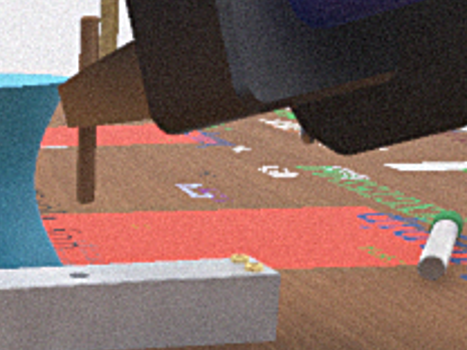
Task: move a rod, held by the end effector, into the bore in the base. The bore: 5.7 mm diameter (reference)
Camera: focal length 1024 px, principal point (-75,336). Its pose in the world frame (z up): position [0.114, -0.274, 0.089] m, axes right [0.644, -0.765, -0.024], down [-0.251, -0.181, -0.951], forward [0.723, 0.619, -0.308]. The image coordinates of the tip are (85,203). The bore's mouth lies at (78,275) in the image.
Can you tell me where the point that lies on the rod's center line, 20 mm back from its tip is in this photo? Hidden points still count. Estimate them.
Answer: (87,126)

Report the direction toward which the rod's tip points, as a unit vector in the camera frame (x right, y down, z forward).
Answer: [0.02, 0.95, 0.31]

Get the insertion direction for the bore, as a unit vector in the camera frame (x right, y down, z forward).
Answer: [0.02, 0.95, 0.31]

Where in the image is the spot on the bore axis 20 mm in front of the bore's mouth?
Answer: (80,201)

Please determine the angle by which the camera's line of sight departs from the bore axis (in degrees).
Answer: 75

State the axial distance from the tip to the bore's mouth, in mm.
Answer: 19

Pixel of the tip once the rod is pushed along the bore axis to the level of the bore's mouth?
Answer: (83,271)

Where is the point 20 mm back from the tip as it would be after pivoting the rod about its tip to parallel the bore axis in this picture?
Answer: (87,126)

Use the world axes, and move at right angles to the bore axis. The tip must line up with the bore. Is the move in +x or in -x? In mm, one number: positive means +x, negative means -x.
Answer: -4

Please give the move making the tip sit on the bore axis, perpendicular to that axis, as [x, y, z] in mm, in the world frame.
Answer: [-4.1, -1.1, 0.0]

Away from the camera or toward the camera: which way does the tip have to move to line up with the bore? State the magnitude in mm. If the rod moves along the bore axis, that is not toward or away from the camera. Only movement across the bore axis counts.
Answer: Can't tell exactly from this view: probably between 13 mm toward and 2 mm toward. A closer look or another angle would help.

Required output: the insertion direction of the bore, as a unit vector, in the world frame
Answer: [0.00, 0.00, -1.00]

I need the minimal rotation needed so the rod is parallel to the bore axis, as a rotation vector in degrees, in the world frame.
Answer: [0, 0, 0]
